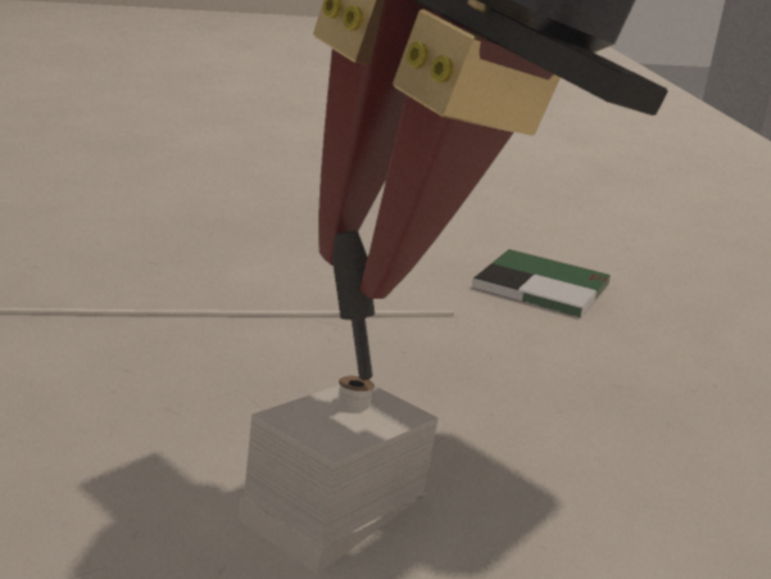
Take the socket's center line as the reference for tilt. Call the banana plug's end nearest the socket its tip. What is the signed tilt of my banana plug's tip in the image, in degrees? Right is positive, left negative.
16°

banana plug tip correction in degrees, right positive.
-16

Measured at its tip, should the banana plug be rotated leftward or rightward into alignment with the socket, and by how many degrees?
Leftward, 16°

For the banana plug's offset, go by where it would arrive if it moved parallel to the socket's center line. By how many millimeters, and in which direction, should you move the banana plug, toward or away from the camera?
2 mm away from the camera

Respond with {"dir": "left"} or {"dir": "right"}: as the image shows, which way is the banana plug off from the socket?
{"dir": "right"}

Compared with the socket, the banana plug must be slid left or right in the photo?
Left

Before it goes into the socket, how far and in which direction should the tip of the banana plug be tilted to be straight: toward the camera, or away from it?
5° away from the camera

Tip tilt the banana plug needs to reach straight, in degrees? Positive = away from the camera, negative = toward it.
+5°

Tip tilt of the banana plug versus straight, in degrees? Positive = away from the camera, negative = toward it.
-5°
